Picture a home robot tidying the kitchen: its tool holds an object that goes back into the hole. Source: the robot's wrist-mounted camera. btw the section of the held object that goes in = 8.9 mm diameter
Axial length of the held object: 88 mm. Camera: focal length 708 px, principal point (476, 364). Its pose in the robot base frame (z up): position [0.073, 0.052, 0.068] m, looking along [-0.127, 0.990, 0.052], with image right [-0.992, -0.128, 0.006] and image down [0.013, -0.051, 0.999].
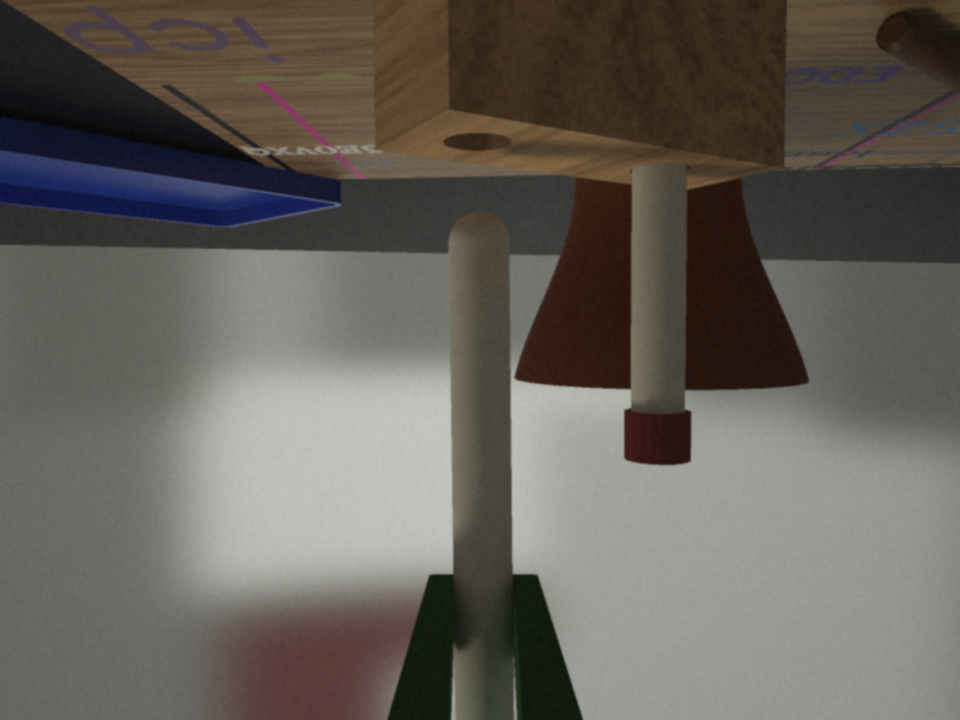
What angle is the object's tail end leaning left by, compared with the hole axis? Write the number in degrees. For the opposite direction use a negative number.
0
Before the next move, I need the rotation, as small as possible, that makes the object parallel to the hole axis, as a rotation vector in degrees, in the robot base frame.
[0, 0, 0]
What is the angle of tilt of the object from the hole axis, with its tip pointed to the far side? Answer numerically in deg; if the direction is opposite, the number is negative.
0
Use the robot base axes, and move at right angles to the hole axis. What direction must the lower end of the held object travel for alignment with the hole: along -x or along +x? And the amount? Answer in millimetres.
+x, 0.5 mm
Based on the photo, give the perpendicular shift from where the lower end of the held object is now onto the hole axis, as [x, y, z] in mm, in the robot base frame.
[0.5, -2.8, 0.0]
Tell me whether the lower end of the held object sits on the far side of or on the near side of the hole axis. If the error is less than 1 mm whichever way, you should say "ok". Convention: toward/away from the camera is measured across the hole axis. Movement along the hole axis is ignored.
Far side
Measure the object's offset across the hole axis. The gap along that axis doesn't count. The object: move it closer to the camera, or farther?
Closer
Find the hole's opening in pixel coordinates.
(477, 142)
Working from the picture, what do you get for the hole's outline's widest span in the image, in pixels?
69 px
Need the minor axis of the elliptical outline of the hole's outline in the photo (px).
18 px
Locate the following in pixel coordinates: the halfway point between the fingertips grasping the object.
(483, 591)
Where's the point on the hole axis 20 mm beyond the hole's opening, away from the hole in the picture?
(478, 284)
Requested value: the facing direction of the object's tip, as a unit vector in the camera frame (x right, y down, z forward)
[-0.01, -1.00, -0.05]
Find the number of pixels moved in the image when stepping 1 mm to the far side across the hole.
1.8
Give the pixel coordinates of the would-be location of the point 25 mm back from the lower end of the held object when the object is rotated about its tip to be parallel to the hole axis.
(479, 383)
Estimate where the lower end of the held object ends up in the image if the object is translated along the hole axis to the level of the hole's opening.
(478, 147)
